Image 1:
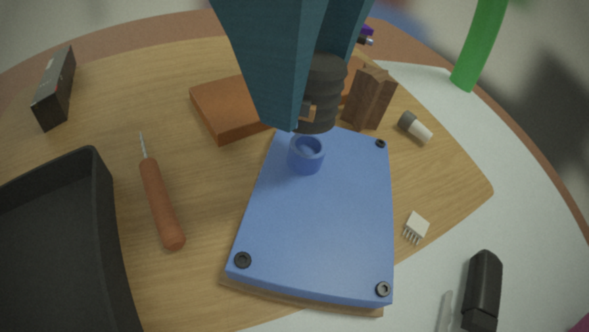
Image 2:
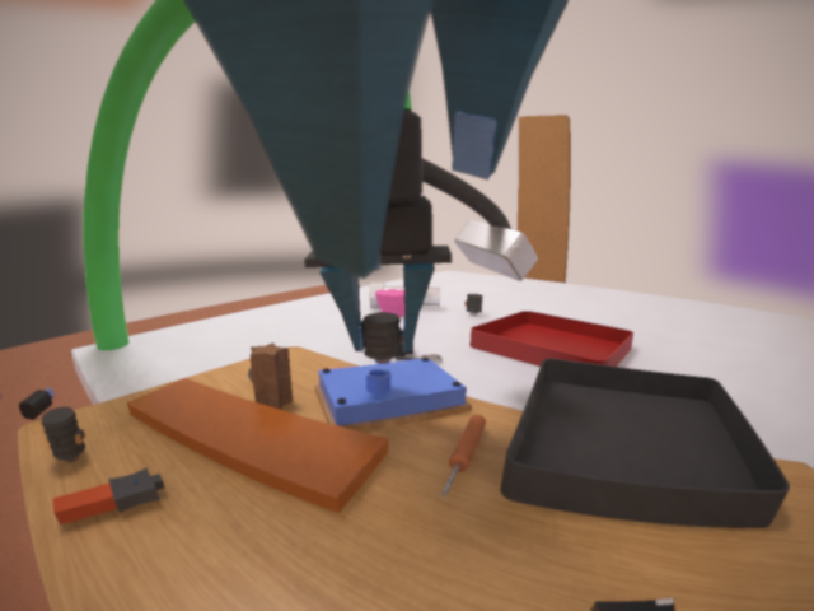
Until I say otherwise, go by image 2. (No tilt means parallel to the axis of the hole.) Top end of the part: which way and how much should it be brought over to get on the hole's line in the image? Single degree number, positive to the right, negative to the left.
3°
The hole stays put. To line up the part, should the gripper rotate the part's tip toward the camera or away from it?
Rotate the tip 4° toward the camera.
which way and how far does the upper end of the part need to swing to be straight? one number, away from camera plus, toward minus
+4°
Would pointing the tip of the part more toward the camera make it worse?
No
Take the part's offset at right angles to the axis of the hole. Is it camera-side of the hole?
Yes.
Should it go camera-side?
No.
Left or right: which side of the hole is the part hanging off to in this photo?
right
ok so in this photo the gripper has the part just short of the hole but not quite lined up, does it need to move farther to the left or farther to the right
farther to the left
